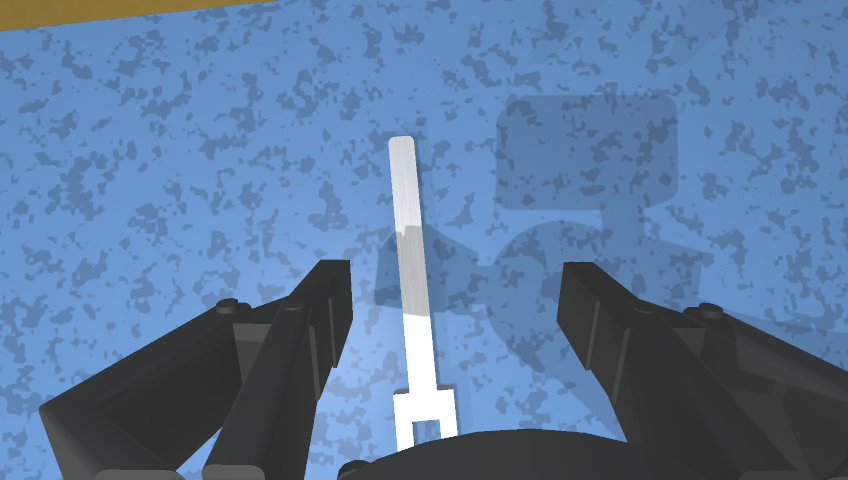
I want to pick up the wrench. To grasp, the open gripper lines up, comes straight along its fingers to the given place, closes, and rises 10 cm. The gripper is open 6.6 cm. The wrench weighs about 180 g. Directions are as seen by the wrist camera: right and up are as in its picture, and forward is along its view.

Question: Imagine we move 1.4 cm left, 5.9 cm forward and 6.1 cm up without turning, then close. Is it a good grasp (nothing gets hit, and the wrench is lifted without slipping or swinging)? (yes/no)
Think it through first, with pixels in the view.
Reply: Open fingertips: [343, 143] and [486, 144]
Their height above the table: 4.5 cm
Way in: clear.
Between the pads: nothing. They close 3.6 cm short of it.
Answer: no

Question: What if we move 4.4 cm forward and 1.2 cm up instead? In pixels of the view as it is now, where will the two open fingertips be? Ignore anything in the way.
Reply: [370, 248] and [524, 249]

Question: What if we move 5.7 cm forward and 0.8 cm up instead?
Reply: [373, 256] and [517, 258]

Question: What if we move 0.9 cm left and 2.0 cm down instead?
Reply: [322, 352] and [530, 354]

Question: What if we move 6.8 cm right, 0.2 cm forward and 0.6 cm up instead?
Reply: [564, 271] and [769, 273]

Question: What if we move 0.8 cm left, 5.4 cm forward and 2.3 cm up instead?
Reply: [355, 223] and [502, 225]

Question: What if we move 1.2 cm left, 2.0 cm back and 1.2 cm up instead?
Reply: [295, 254] and [542, 257]
